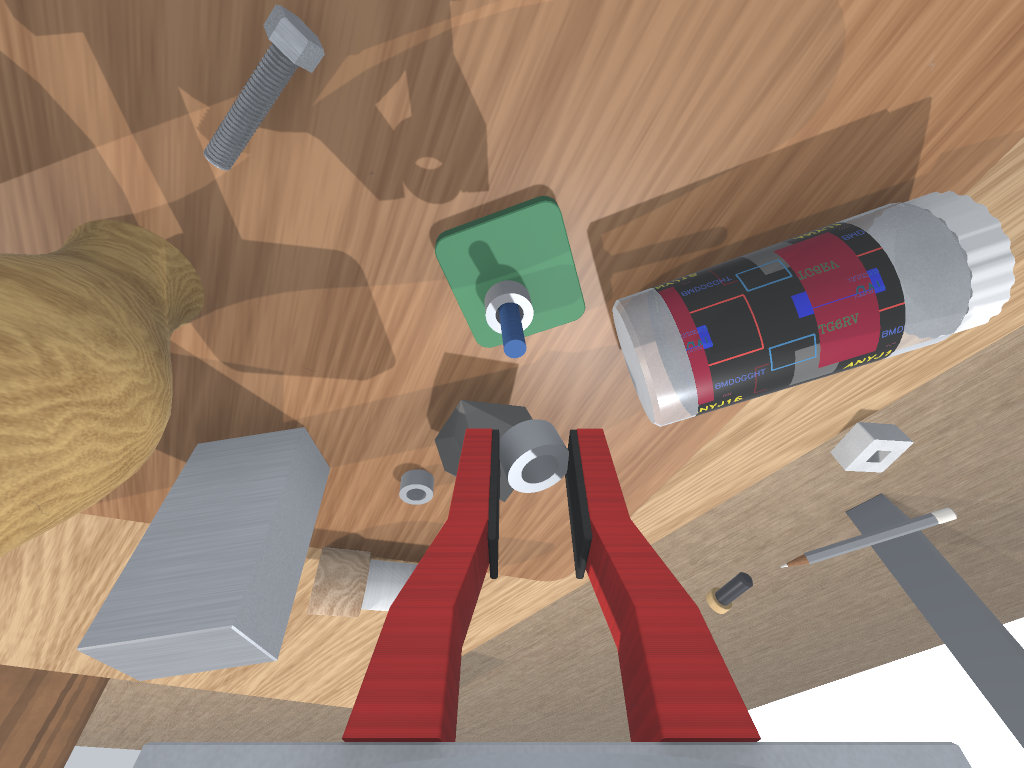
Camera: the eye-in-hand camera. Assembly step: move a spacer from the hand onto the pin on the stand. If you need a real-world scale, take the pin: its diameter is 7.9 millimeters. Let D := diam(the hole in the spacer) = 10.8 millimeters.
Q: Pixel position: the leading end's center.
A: (526, 443)
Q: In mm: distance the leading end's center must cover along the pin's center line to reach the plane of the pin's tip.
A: 38.5 mm
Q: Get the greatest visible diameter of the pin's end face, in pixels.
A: 23
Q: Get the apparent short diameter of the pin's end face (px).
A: 18
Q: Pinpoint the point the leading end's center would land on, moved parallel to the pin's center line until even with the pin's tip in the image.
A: (514, 361)
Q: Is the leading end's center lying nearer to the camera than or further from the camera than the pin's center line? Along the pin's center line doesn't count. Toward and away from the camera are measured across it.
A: further
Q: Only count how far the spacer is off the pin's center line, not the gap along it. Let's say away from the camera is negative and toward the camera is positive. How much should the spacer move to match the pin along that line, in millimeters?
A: +5.4 mm
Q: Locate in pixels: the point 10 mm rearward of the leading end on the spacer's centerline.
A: (539, 468)
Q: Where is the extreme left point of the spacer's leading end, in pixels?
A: (496, 453)
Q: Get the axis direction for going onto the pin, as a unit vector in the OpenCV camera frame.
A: [-0.09, -0.64, 0.76]
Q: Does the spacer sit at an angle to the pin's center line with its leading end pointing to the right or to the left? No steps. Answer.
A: left
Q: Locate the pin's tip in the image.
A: (515, 349)
